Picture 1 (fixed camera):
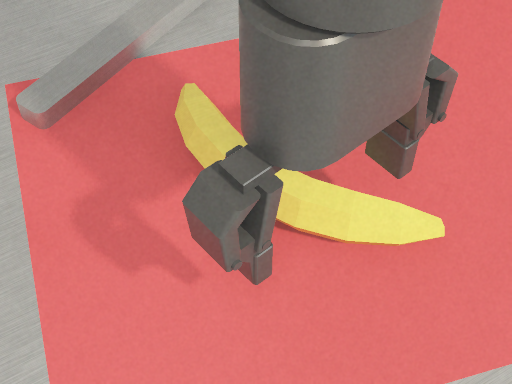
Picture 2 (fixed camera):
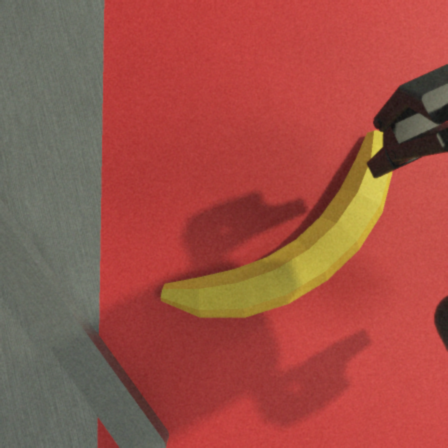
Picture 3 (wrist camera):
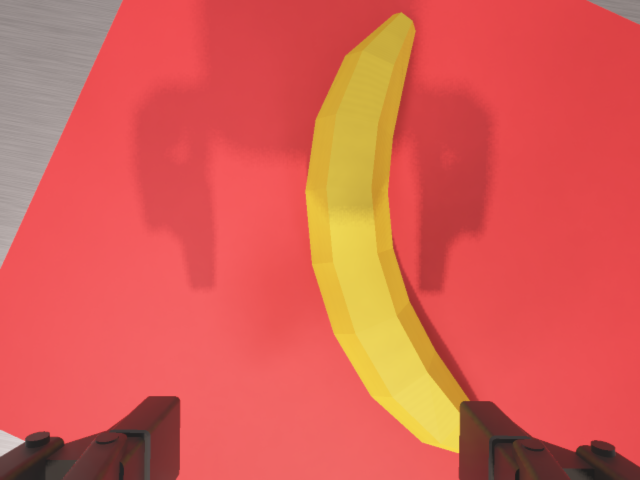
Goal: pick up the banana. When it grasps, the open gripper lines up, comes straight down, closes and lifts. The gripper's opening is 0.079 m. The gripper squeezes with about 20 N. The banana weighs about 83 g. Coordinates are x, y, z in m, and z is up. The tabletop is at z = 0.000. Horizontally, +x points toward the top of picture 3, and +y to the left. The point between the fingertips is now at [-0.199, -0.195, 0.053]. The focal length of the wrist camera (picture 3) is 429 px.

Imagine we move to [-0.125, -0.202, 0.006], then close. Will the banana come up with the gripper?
Yes.

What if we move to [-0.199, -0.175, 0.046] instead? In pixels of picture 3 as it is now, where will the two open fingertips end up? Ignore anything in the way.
[122, 424] and [384, 429]
